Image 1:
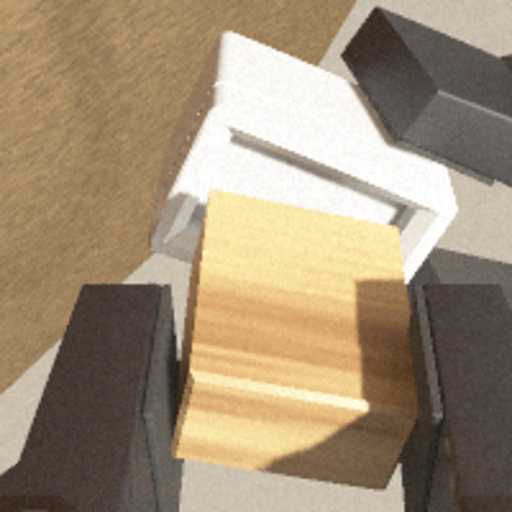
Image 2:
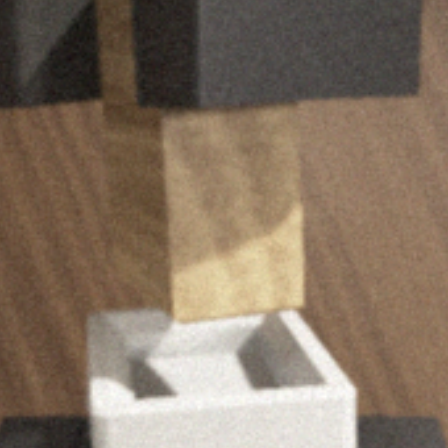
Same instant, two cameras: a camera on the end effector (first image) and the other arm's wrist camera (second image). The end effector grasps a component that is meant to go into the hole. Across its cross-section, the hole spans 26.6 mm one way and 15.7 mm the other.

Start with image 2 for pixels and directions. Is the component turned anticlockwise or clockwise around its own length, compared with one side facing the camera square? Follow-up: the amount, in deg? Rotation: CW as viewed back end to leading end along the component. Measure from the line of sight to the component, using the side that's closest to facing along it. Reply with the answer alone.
anticlockwise, 17°
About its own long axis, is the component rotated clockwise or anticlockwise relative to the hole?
anticlockwise
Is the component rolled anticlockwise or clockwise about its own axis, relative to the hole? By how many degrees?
anticlockwise, 12°
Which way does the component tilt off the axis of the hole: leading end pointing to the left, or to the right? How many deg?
right, 1°
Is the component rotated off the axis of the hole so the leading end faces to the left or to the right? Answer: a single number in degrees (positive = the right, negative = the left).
1
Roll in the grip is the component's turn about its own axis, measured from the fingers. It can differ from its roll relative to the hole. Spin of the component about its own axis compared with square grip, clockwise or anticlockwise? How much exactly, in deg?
clockwise, 14°
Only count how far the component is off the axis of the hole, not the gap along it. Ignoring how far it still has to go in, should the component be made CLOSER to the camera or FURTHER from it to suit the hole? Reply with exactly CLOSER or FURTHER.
CLOSER
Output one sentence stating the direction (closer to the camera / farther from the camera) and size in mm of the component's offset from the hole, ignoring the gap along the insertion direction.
The component is 1 mm farther from the camera.
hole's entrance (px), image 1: (301, 226)
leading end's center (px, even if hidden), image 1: (292, 245)
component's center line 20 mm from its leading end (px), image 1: (293, 352)
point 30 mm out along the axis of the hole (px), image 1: (307, 387)
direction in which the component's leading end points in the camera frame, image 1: [0.00, -0.69, 0.72]
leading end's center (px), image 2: (202, 293)
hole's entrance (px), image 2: (203, 345)
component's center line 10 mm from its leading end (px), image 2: (196, 198)
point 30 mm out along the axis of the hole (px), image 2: (190, 52)
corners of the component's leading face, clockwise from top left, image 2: (123, 280), (219, 268), (294, 310), (180, 325)
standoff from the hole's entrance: 0.5 cm
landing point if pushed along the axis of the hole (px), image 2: (204, 341)
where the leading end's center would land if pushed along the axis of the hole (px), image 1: (292, 221)
